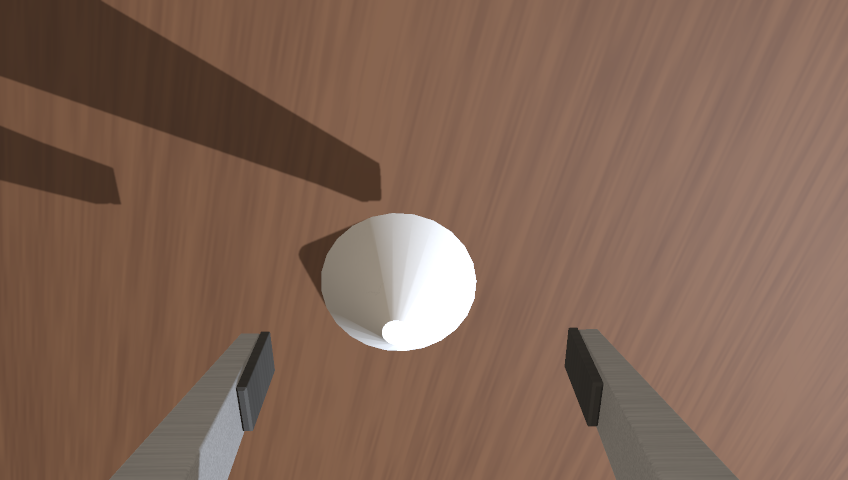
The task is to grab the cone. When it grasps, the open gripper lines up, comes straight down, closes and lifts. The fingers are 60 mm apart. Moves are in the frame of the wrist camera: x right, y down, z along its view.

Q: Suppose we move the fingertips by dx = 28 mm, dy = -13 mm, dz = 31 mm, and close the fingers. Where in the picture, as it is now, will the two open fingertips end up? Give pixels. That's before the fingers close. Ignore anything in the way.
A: [414, 276] and [648, 274]

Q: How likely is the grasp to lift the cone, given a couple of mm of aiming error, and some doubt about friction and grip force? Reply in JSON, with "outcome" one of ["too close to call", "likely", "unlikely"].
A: {"outcome": "unlikely"}
